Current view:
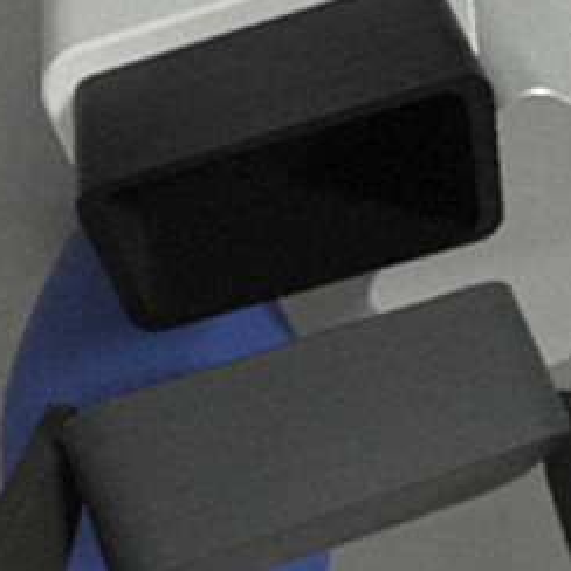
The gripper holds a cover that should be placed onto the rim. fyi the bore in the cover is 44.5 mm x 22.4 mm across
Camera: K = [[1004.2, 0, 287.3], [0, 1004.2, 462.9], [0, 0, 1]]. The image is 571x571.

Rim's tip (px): (298, 215)
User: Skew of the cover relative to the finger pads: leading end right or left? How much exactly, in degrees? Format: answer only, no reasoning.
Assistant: Left, 19.1 degrees
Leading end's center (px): (286, 384)
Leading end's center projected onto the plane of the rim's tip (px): (272, 315)
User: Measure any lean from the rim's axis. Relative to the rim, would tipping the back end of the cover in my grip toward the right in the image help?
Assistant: No
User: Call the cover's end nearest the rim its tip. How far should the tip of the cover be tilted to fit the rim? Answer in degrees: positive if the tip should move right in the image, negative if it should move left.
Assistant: +8.3°
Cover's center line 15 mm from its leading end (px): (335, 512)
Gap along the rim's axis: 11 mm
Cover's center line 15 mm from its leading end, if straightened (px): (308, 492)
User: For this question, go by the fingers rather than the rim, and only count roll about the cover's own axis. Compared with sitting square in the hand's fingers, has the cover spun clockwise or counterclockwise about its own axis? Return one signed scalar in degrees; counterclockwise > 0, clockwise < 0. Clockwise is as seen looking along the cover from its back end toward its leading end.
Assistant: -7.7
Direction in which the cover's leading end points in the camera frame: [-0.35, -0.91, 0.21]
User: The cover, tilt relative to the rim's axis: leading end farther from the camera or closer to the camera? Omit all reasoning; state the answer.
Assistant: Closer
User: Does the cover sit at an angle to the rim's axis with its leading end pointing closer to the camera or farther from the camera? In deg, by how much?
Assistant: Closer, 26.8 degrees
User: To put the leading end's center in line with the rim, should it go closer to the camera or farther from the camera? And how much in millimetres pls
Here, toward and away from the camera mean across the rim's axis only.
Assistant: Closer, 13 mm
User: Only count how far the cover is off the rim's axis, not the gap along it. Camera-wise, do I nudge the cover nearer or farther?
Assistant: nearer
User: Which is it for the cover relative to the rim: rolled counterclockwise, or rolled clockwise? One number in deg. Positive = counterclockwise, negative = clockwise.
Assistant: -12.6
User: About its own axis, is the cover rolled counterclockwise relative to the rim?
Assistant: No
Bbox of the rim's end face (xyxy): [65, 64, 506, 339]
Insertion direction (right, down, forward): [-0.15, -0.76, 0.63]
